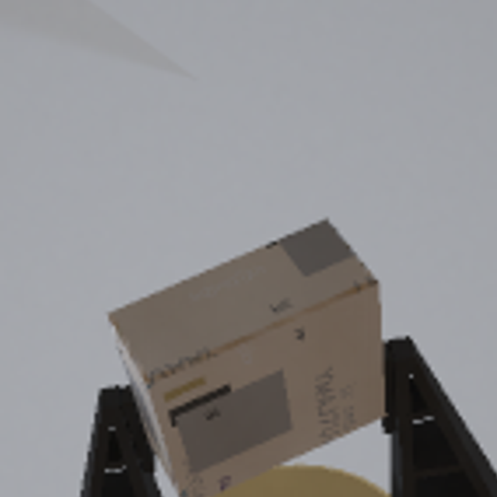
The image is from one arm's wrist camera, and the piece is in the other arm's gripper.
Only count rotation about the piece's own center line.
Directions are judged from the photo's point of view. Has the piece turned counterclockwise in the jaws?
Yes
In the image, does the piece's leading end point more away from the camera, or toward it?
Toward
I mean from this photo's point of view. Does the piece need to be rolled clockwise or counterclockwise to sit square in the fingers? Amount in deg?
19 deg clockwise
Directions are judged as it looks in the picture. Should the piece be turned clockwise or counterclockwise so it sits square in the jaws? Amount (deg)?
19 deg clockwise
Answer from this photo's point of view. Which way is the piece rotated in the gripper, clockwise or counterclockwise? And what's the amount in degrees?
19 deg counterclockwise
